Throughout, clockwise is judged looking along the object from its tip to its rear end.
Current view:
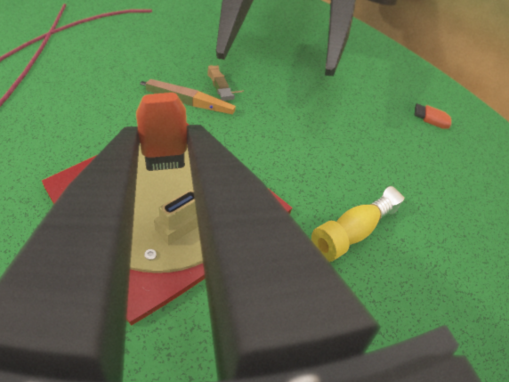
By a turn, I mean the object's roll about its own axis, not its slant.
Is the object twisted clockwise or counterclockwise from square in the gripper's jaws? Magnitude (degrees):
clockwise, 2.6°
